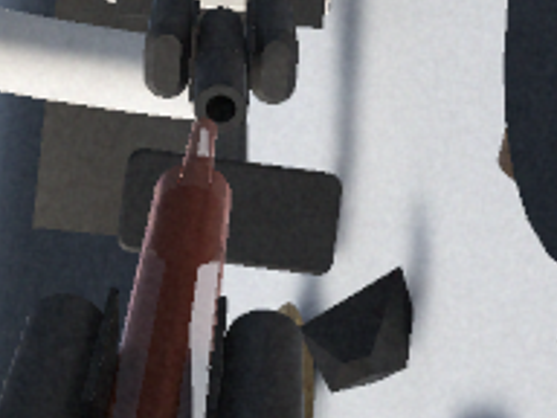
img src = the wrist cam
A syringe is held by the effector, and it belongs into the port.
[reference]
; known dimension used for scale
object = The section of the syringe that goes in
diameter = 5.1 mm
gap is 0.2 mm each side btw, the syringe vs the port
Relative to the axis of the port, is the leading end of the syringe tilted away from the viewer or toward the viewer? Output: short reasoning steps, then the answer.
If it were straight, the syringe would be seen about 23° from end-on
It's seen about 28° from end-on
Its rear end leans 28 - 23 = 5° away from the viewer, so its leading end points toward the viewer
Answer: toward

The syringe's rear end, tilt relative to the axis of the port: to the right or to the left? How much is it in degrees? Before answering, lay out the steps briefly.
Leading end at (204, 128)
50 mm back along its center line: (174, 308)
If it were straight, that would be at (197, 280)
The difference has a component of 22.9 px to the left
At about 7.79 px/mm, that's 22.9 / 7.79 = 2.9 mm
Its rear end leans asin(2.9 / 50) = 3° that way, so its leading end points to the right
Answer: left, 3°

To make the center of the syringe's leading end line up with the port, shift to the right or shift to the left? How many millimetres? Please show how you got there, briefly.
Leading end at (204, 128), port at (220, 109)
Gap along the axis ≈ 11.9 mm
Pushed straight in, it lands at (205, 103)
Its miss has a component of 15.5 px to the left
Scale that way ≈ 5.58 px/mm
Offset = 15.5 / 5.58 = 2.8 mm
Answer: right, 2.8 mm

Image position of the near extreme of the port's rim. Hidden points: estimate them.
(221, 94)

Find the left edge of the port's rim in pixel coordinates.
(205, 108)

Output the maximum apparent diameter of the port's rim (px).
31 px

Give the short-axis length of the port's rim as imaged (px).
28 px

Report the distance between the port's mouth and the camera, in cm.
20.4 cm

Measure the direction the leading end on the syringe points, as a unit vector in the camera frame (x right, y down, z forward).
[0.03, -0.41, 0.91]

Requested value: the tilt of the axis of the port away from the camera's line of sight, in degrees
22°
